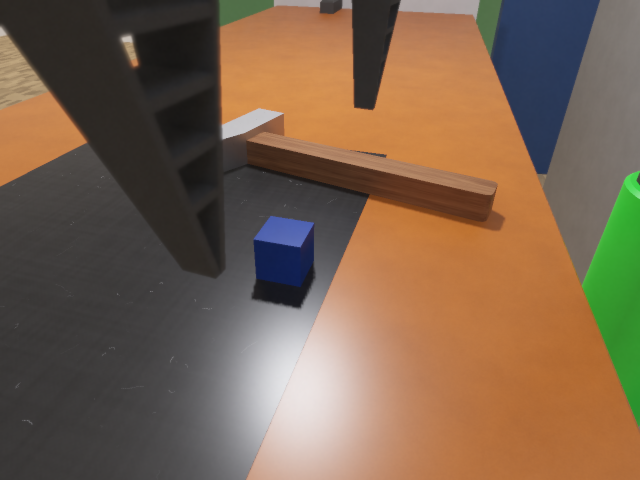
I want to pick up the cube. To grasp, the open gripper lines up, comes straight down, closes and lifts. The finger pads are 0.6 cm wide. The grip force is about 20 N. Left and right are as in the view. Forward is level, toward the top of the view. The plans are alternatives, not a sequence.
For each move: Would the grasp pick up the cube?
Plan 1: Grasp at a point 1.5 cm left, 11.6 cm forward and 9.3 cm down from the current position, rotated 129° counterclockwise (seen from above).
No.
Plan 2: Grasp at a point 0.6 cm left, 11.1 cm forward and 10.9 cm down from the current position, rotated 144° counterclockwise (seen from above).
No.
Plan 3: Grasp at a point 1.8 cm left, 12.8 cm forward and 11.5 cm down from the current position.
Yes.
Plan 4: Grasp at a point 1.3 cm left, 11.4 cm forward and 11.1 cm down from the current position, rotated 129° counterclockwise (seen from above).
No.
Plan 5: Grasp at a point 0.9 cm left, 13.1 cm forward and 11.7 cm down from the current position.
Yes.
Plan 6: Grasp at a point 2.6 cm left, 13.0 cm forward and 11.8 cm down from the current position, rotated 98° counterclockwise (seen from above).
Yes.
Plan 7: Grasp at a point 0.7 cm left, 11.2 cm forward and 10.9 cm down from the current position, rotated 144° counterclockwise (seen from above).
No.
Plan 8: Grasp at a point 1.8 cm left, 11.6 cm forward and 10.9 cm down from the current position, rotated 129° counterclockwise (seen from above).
No.
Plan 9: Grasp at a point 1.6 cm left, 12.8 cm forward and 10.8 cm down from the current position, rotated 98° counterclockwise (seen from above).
Yes.
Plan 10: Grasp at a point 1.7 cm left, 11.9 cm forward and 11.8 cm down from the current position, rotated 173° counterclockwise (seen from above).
Yes.
